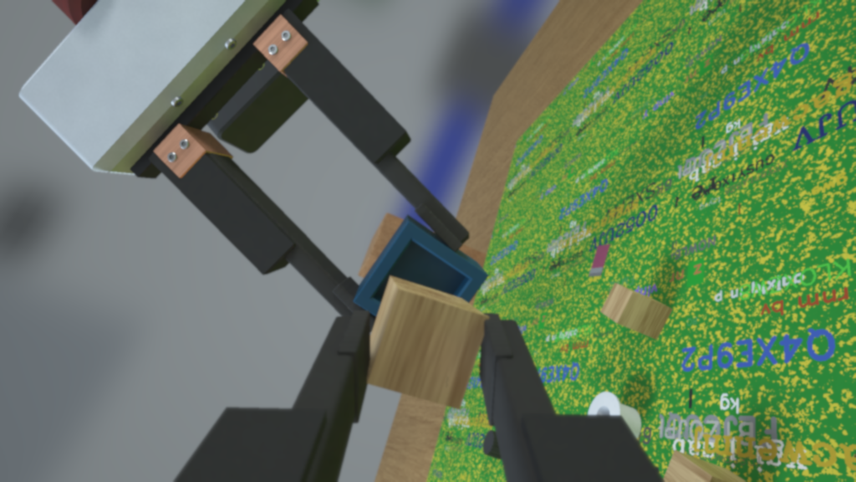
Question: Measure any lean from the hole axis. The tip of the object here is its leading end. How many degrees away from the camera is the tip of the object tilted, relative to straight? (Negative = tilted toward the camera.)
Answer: 7°
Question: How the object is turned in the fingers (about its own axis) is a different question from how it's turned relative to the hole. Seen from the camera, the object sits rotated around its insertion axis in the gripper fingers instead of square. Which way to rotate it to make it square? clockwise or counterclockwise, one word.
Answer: counterclockwise
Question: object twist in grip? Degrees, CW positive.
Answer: +17°
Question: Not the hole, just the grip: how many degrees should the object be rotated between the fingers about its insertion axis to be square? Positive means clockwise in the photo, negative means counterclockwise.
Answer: -17°
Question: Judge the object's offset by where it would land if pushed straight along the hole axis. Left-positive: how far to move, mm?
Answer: -4.6 mm
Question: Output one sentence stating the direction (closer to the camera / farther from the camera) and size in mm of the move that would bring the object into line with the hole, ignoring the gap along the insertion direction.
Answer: Move it 6.1 mm closer to the camera.
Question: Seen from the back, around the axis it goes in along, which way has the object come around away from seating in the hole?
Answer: Counterclockwise
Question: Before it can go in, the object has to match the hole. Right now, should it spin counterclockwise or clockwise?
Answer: clockwise
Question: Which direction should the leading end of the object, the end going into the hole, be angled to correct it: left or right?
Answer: right
